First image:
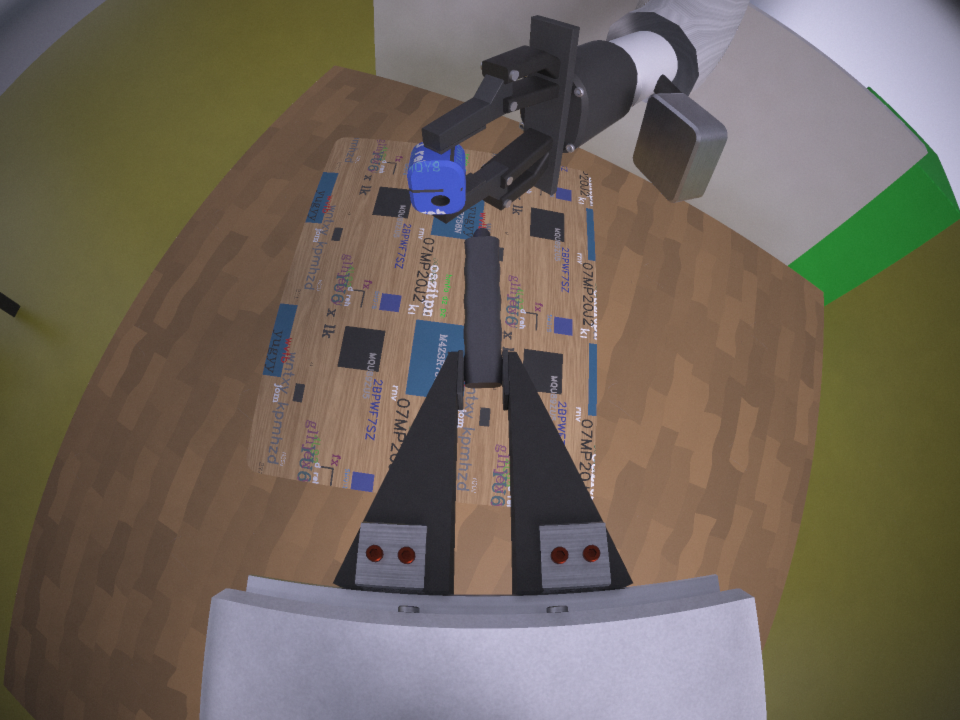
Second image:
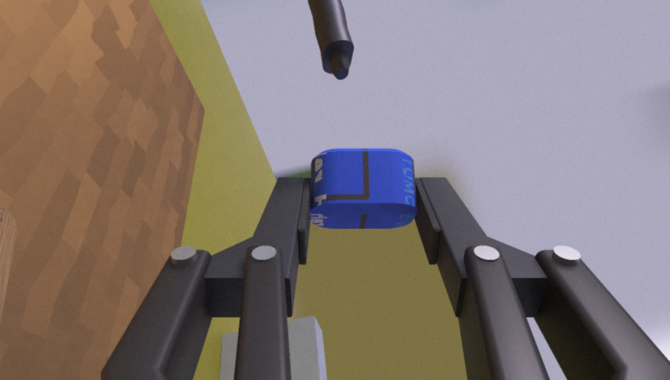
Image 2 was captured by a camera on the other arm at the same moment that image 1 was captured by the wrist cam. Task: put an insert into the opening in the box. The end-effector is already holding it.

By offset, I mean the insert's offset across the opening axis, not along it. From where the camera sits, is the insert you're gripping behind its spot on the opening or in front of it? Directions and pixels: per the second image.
In front
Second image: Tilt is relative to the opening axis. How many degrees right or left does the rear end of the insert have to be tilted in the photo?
11° right.
